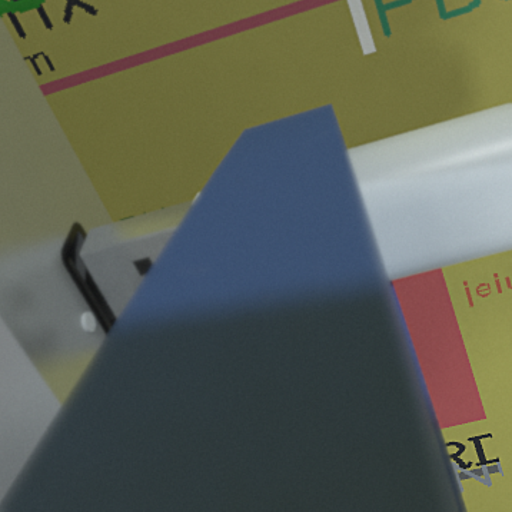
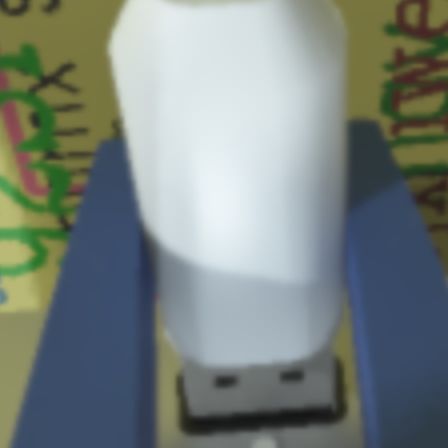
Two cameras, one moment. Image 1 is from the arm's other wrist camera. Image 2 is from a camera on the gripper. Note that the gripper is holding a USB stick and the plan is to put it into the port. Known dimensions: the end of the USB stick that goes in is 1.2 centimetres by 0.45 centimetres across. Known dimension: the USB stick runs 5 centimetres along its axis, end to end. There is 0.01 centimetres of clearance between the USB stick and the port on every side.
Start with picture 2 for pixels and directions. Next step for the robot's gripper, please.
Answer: It's lined up and straight, so push it straight in.
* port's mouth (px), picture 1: (99, 289)
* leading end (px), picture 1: (108, 286)
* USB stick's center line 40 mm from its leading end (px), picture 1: (489, 182)
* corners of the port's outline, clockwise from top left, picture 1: (78, 229), (128, 316), (119, 347), (65, 257)
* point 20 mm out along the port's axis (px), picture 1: (280, 239)
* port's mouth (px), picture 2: (261, 393)
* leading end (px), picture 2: (260, 387)
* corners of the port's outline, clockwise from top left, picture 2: (188, 374), (330, 362), (336, 413), (189, 425)
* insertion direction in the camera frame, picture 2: [0.02, 0.66, 0.75]
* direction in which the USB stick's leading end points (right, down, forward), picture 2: [0.02, 0.66, 0.75]
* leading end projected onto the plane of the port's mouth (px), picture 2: (261, 393)
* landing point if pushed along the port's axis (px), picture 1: (99, 289)
